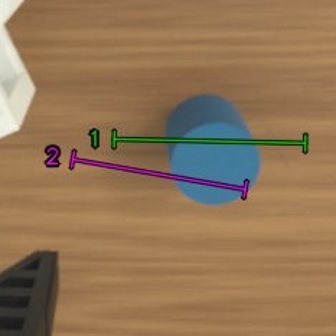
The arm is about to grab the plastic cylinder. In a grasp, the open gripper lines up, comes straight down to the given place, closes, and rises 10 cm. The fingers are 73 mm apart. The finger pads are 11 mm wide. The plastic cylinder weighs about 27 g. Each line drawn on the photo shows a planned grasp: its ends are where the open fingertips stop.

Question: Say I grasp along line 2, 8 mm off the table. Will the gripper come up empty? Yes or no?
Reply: Yes
